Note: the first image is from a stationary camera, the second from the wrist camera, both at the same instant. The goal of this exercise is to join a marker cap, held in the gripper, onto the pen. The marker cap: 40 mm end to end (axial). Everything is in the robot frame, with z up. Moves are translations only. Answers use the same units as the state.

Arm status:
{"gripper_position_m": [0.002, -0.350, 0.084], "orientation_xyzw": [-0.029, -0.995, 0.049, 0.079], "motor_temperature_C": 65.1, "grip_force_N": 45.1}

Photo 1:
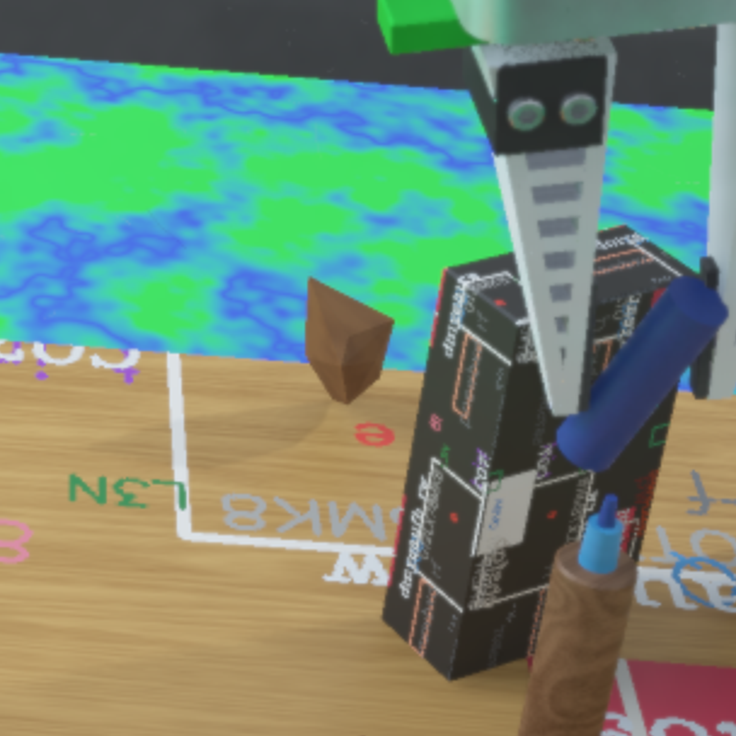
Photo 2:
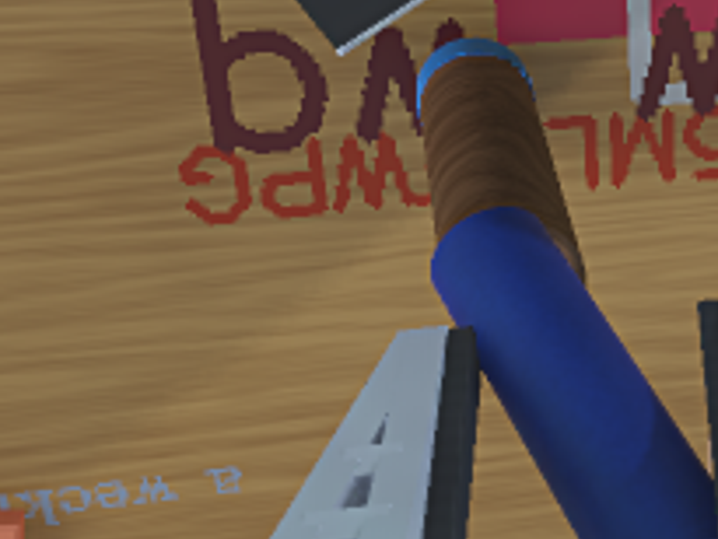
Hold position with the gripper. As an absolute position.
[0.002, -0.350, 0.084]
